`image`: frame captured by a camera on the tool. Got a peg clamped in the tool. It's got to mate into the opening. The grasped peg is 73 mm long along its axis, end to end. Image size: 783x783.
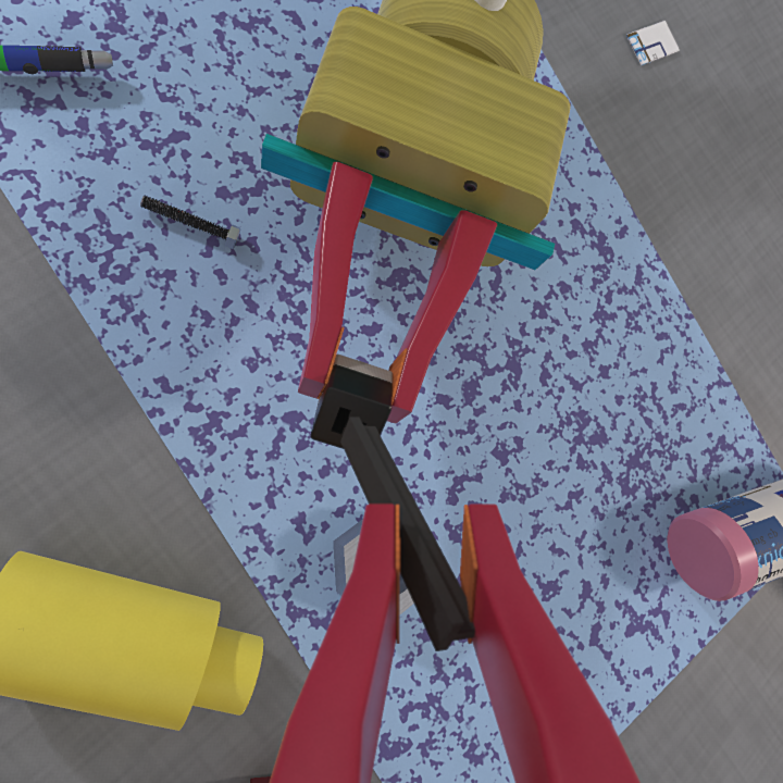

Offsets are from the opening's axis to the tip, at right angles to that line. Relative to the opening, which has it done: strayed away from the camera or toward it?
toward

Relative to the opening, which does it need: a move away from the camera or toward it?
away

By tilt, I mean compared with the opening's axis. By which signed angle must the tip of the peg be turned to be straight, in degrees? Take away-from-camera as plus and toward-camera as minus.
+4.3°

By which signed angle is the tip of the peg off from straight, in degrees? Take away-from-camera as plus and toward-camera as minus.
-4.3°

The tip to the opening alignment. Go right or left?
Left

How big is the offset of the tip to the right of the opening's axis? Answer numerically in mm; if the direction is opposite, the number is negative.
3.1

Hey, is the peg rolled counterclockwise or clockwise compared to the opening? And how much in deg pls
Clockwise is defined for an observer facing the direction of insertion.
1.1° counterclockwise

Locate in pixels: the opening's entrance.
[350, 423]

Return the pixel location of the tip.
[359, 429]

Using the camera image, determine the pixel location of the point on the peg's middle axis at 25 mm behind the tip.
[387, 485]

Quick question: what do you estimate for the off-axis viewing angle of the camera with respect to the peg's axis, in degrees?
44.9

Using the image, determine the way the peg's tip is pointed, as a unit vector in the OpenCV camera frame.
[-0.35, -0.59, 0.73]

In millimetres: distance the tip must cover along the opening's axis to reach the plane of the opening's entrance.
13.0 mm

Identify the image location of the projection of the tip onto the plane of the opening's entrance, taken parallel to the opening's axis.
[361, 406]
